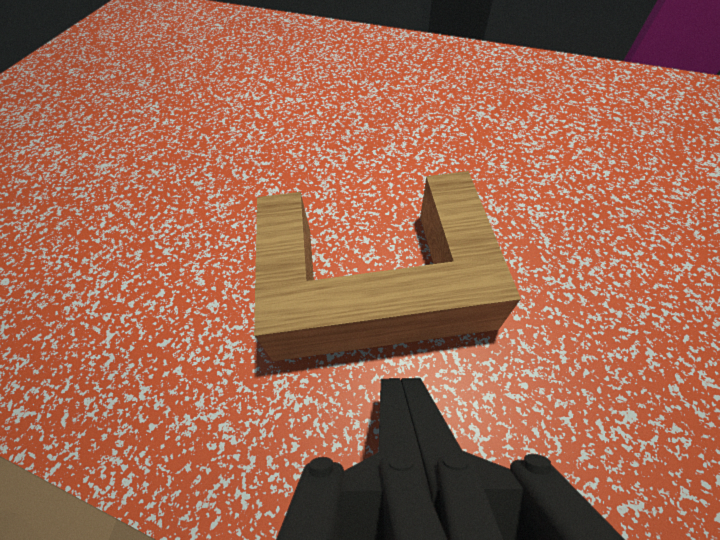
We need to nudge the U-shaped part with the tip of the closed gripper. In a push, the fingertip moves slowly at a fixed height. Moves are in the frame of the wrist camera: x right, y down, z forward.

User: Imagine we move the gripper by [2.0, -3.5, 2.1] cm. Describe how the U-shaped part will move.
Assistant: It slides, and turns counterclockwise by about 20° (seen from above).

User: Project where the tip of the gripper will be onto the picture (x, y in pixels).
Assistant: [444, 304]

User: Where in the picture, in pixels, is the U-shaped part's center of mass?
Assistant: [377, 275]
